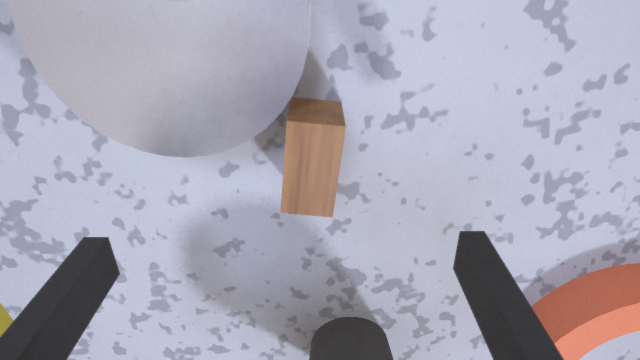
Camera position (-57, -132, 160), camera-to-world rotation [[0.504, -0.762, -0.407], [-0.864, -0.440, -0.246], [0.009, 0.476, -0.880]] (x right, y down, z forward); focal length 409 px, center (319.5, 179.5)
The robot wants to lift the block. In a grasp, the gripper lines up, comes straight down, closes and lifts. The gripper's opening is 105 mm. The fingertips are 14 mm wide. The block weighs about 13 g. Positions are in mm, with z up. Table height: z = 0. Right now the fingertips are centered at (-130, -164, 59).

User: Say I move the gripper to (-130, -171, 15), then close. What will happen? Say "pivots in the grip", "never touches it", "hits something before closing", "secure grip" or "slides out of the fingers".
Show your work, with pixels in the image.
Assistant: Open fingertips: (178, 191) and (435, 187)
Their height above the table: 15 mm
Way in: clear.
The fingers overlap it by 13 mm from their tips.
Width at the pads: 21 mm
Once gripped, the pads press on it head-on.
Weight: about 13 g
Center of mass: (311, 156), 15 mm horizontally from the middle of where it's gripped
The pads can hold that.
Answer: secure grip

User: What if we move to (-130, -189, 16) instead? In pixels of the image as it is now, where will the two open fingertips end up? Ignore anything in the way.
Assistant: (219, 211) and (470, 207)

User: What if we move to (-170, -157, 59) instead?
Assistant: (61, 323) and (365, 318)

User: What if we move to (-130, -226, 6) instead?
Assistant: (298, 233) and (525, 230)

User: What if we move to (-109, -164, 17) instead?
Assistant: (180, 145) and (456, 140)

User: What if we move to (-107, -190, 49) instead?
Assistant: (231, 216) and (556, 211)

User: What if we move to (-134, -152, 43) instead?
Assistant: (99, 217) and (407, 213)
